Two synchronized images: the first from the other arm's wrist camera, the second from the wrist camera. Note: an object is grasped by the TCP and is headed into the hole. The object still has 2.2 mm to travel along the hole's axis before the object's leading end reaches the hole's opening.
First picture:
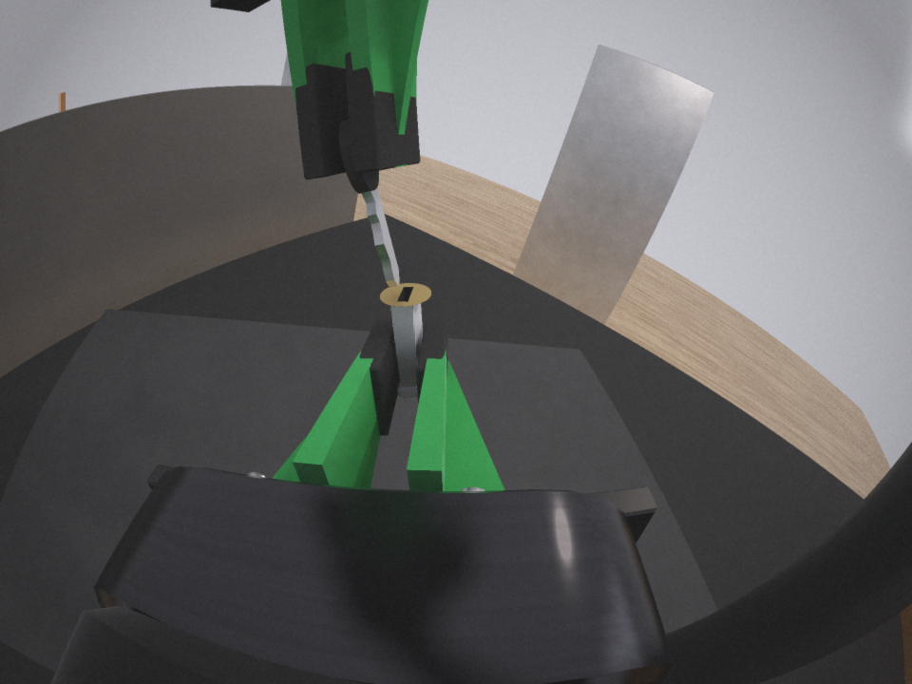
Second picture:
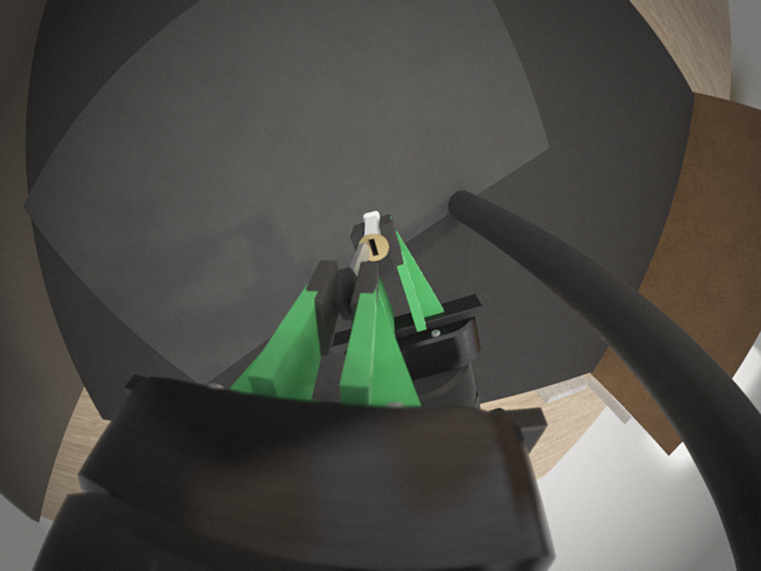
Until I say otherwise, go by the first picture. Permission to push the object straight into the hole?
No. Swing the object's rear end 9° to the right, pivoting on its leading end. Turn it 4° clockwise, as seen from its rear end. Shift the object 2.8 mm to the right and 2.3 mm nearer to the camera. Then guide it straight in.
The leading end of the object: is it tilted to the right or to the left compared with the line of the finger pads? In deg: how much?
5° right
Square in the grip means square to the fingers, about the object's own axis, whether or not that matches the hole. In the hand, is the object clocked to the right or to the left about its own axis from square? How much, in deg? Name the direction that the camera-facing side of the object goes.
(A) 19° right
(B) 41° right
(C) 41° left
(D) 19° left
A
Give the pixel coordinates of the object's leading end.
(394, 284)
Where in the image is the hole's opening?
(405, 294)
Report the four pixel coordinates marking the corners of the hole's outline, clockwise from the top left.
(403, 287), (413, 287), (408, 302), (396, 301)
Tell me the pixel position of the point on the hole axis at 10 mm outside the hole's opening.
(402, 261)
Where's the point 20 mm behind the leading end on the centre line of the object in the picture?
(376, 218)
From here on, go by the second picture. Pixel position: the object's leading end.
(366, 248)
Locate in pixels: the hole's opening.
(373, 247)
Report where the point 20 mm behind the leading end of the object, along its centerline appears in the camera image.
(357, 269)
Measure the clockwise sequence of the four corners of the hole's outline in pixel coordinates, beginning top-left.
(367, 239), (374, 238), (379, 254), (373, 256)
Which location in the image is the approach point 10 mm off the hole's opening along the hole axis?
(373, 256)
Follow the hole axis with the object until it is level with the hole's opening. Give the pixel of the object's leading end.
(366, 246)
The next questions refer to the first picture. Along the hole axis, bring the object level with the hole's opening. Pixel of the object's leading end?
(395, 291)
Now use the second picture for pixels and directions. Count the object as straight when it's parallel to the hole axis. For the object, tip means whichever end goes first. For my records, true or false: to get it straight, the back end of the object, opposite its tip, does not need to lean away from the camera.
True
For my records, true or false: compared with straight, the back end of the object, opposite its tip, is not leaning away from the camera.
False
